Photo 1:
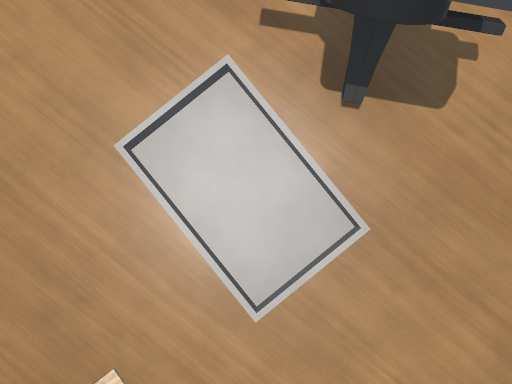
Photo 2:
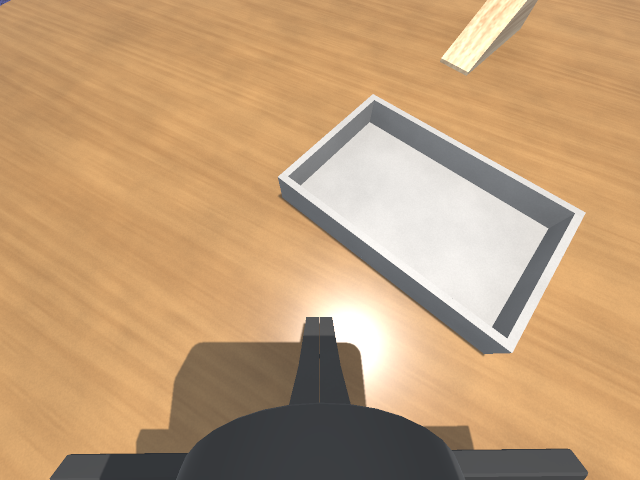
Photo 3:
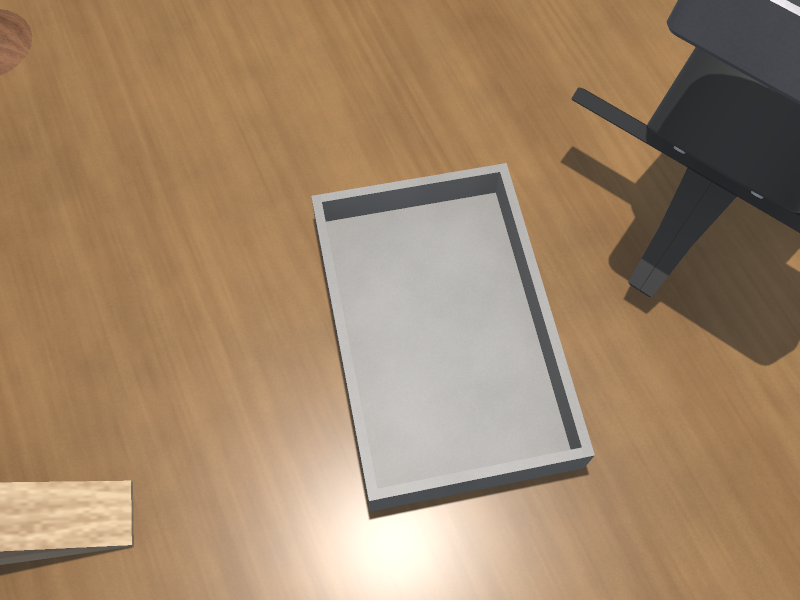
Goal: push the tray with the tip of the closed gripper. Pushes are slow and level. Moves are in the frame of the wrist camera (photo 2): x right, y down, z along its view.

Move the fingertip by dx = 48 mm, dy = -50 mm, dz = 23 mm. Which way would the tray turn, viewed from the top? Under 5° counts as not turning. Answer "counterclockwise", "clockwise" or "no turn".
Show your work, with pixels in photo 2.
The push goes from [319, 325] to [406, 219].
In photo 2, it goes mostly up.
The center of mass is at [417, 208]. Projected to the push's height, it's at [420, 203].
The push's line passes through the center of mass.
Pushing up, through the center of mass, slides it with almost no turn.
Answer: no turn

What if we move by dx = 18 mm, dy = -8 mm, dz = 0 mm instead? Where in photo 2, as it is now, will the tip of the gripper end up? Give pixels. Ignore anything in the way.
[357, 306]
